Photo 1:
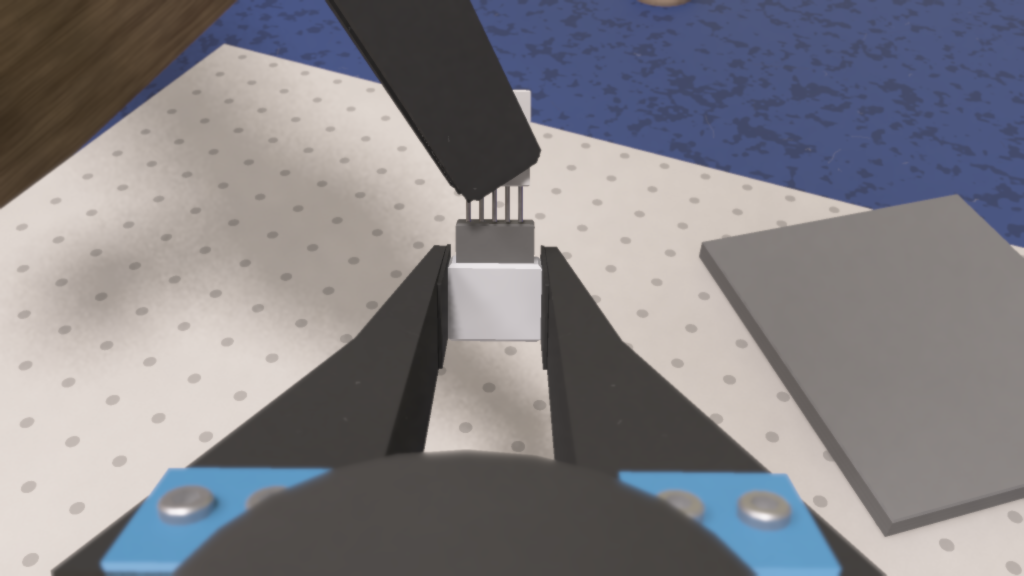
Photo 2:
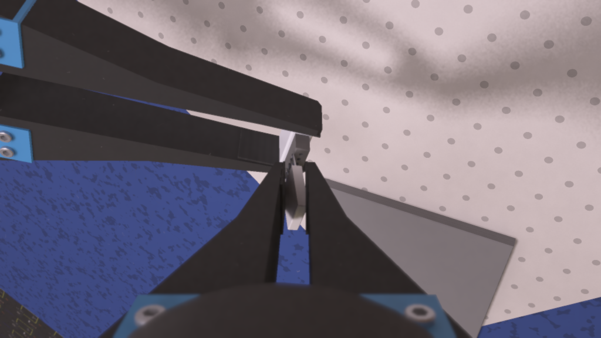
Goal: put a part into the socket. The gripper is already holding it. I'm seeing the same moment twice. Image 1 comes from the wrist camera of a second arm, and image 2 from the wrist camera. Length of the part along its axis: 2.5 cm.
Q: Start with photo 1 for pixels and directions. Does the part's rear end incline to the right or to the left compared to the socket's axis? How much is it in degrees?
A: 0°
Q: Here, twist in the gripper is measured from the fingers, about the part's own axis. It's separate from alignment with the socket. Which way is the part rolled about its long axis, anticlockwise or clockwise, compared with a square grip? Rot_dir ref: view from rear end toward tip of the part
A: clockwise
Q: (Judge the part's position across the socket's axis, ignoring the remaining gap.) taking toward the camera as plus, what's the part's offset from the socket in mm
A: +2.9 mm
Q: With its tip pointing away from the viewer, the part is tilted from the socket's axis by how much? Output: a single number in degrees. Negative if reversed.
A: -6
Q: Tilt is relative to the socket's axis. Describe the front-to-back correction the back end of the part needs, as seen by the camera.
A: Leaning toward the camera
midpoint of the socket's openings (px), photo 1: (495, 221)
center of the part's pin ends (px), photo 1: (494, 221)
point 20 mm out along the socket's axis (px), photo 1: (496, 119)
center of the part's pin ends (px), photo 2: (289, 163)
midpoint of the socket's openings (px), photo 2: (297, 164)
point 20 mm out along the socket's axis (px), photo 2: (298, 206)
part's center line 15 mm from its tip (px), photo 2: (294, 195)
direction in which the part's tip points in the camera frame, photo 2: [-0.13, -0.74, 0.66]
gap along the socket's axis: 0.7 mm
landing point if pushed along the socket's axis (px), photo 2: (289, 162)
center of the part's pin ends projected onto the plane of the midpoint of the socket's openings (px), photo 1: (494, 224)
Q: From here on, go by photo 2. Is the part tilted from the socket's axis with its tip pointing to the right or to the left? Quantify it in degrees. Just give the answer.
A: 6° left
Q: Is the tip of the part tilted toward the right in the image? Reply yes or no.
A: no
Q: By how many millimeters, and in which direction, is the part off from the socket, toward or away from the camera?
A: 1.0 mm toward the camera
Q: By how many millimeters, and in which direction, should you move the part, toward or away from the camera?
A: 1.0 mm away from the camera
